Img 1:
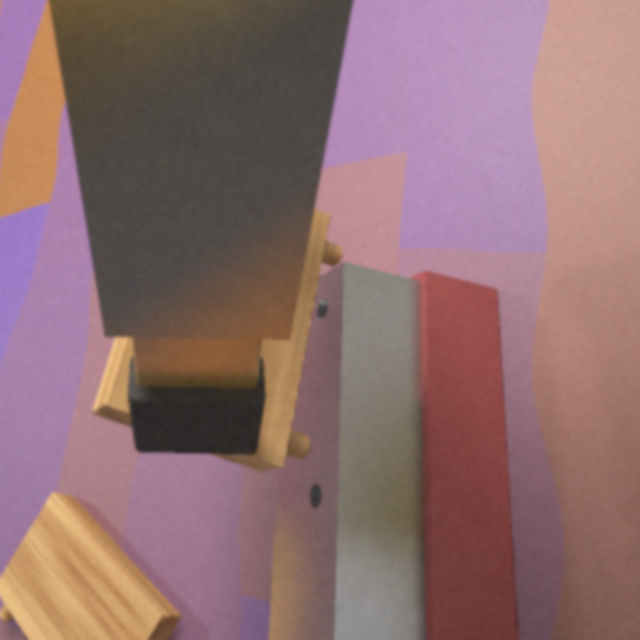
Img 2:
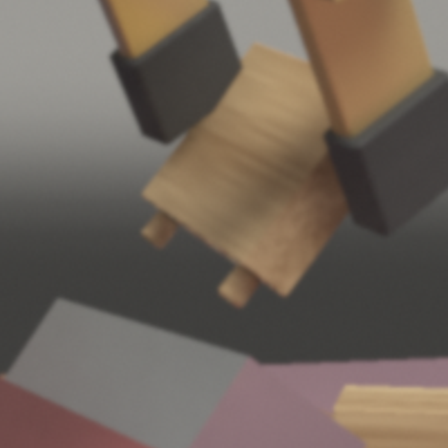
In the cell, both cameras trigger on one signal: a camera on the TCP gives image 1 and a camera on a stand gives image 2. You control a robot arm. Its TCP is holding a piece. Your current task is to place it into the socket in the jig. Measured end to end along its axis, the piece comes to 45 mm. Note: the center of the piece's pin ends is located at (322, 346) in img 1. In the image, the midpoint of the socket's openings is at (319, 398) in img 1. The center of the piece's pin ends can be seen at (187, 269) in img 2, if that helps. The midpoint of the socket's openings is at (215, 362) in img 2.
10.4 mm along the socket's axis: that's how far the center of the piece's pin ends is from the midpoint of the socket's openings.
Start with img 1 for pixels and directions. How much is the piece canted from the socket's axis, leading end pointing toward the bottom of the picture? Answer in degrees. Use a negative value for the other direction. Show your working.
Leading end at (322, 346)
10 mm back along its center line: (284, 331)
If it were straight, that would be at (283, 338)
The difference has a component of 7.0 px toward the top of the picture
At about 4.48 px/mm, that's 7.0 / 4.48 = 1.6 mm
Its tail end leans asin(1.6 / 10) = 9° that way, so its leading end points toward the bottom of the picture
So: 9

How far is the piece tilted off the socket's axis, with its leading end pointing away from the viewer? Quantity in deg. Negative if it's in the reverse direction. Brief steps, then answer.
If it were straight, the piece would be seen about 61° from end-on
It's seen about 64° from end-on
Its tail end leans 64 - 61 = 3° away from the viewer, so its leading end points toward the viewer
So: -3

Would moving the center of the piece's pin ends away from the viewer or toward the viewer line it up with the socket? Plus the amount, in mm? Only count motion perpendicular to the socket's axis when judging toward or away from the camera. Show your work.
Img 1: leading end at (322, 346), socket at (319, 398)
Img 2: leading end at (187, 269), socket at (215, 362)
Let g be the gap along the axis, d the offset away from img 1's camera, and s the offset downward in img 1
s ≈ -12.1 mm
In img 1 it looks 0.9 mm out along the axis: 0.87 g + 0.48 d + 0.02 s = 0.9
In img 2 it looks -14.4 mm across the axis (right is positive): 0.99 d - 0.15 s = -14.4
Solving: g = 10.3 mm, d = -16.4 mm
So: 16.4 mm away

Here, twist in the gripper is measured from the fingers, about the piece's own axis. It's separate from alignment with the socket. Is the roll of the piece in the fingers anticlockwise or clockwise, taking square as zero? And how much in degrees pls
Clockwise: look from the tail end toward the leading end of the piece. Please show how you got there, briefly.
Across its leading end, its midline runs from (303, 460) to (339, 248)
Square in the fingers, that would run from (323, 450) to (322, 263)
So it's rolled about 17° clockwise
So: 17 deg clockwise

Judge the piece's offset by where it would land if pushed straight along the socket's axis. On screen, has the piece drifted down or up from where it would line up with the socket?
Up

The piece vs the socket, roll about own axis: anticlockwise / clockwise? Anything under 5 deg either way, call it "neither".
neither

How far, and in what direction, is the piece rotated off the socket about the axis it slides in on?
2 degrees counterclockwise
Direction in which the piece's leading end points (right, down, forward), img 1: [0.91, 0.37, 0.21]
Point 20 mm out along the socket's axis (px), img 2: (270, 279)
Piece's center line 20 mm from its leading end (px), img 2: (250, 185)
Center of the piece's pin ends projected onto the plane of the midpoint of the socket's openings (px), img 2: (158, 314)
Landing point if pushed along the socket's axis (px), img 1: (362, 355)
